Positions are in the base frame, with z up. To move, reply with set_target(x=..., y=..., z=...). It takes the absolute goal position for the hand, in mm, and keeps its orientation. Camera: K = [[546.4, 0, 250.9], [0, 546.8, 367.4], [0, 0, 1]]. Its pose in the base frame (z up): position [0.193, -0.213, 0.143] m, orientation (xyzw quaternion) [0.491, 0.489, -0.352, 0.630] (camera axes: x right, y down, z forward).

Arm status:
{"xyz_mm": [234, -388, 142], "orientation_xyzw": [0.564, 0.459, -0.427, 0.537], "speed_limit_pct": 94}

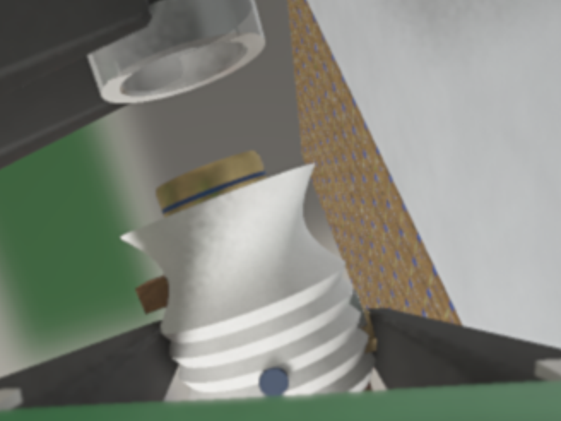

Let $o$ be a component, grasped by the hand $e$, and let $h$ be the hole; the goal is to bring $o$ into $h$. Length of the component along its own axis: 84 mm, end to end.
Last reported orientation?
[0.564, 0.459, -0.427, 0.537]

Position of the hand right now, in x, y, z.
[234, -388, 142]
